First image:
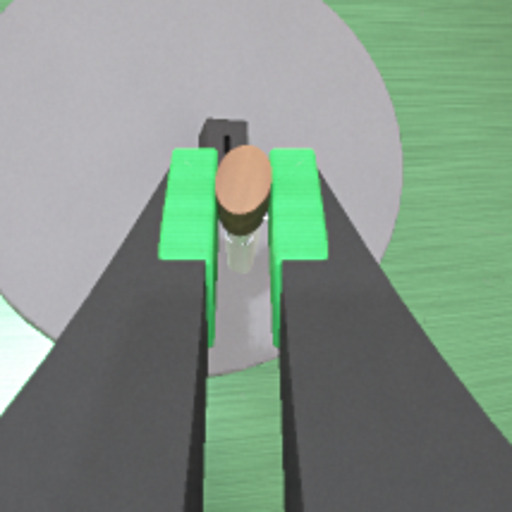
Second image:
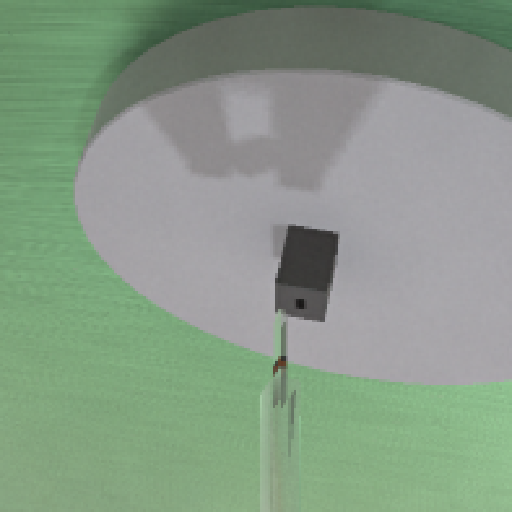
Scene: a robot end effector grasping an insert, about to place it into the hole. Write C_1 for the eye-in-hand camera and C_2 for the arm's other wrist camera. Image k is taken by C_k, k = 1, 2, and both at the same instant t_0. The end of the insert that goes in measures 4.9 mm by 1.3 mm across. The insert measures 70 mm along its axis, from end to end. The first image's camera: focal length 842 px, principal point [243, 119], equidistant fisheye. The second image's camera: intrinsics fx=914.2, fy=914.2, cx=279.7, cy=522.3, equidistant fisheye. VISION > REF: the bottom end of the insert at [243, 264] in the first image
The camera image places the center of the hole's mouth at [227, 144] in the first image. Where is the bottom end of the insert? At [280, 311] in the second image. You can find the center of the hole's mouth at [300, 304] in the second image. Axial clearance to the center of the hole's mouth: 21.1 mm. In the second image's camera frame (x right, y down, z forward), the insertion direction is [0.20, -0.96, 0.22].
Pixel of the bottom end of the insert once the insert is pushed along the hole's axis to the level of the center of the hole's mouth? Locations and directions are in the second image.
[302, 215]
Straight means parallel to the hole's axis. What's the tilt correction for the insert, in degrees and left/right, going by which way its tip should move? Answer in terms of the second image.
11° right
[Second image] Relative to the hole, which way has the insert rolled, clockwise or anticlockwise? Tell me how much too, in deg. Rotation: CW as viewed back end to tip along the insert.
Unclear from this view: probably between 40° clockwise and 6° clockwise. A closer look or another angle would help.
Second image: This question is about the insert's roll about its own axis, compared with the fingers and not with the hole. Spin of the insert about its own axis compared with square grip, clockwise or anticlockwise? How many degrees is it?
Can't tell exactly from this view: somewhere between 24° clockwise and 11° anticlockwise. I'd look again from closer, or from another side.
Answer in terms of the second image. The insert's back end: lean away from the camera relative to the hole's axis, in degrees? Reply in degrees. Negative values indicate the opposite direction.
-1
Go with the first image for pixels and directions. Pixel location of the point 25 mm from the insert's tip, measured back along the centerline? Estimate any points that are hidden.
[243, 241]
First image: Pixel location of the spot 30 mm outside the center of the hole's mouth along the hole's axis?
[249, 103]
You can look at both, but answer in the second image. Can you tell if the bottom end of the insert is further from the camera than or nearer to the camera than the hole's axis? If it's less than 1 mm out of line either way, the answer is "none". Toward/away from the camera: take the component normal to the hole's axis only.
Nearer
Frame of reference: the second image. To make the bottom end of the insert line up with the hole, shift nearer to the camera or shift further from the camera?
Further
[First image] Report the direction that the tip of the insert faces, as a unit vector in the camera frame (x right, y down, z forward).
[0.00, 0.36, 0.93]
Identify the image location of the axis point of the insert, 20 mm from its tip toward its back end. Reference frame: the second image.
[280, 415]
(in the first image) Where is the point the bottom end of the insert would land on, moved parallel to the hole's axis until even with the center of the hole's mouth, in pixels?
[227, 280]
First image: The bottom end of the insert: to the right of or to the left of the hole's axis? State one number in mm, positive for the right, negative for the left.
+0.4
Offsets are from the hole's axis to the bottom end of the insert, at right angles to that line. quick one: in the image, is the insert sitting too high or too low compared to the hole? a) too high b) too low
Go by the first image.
b
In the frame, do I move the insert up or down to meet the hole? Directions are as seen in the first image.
up
